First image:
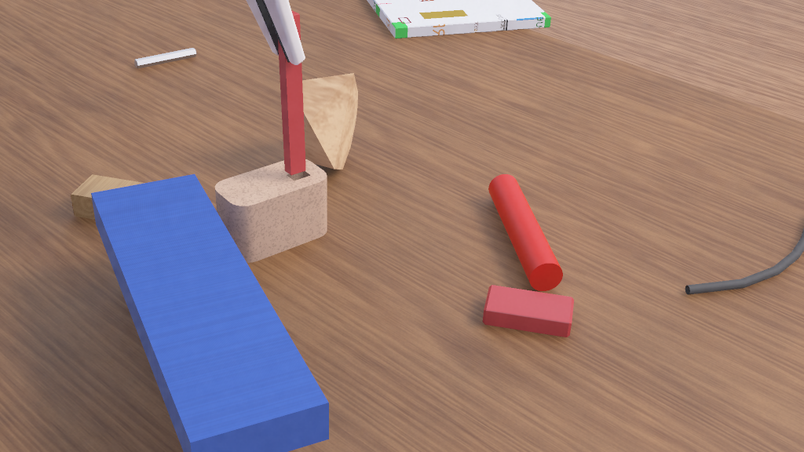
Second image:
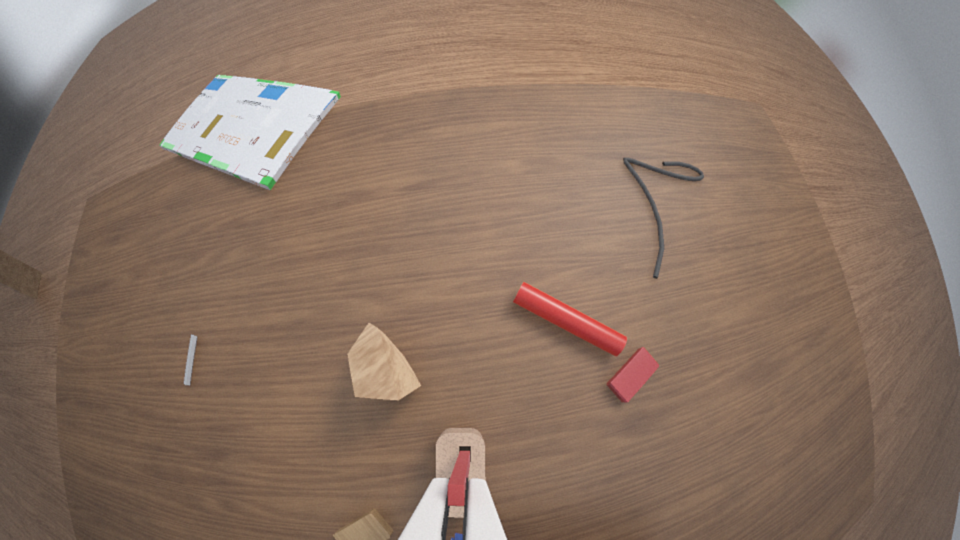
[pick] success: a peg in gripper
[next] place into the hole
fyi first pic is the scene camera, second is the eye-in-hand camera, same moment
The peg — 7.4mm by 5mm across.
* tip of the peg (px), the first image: (295, 171)
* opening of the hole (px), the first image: (298, 175)
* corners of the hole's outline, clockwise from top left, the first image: (286, 175), (302, 169), (310, 175), (294, 180)
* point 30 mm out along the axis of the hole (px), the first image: (297, 110)
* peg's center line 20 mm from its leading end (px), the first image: (293, 128)
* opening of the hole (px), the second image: (464, 454)
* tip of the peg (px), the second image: (465, 457)
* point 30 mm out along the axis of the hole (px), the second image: (464, 465)
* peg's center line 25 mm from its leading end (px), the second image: (462, 468)
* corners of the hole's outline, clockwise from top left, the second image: (458, 446), (470, 446), (471, 462), (458, 462)
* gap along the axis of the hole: 0.002 m
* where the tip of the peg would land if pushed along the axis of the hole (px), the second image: (465, 457)
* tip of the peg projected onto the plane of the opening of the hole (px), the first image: (295, 176)

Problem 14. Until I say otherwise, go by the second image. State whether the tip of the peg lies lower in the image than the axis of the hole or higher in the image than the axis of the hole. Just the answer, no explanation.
lower

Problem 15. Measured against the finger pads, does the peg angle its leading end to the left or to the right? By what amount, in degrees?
0°

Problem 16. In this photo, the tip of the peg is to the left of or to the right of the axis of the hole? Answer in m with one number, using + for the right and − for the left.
0.000

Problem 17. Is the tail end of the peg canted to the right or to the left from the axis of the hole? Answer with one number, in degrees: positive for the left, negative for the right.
2

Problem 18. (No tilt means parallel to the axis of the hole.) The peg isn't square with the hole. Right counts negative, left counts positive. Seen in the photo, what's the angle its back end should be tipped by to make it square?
-2°
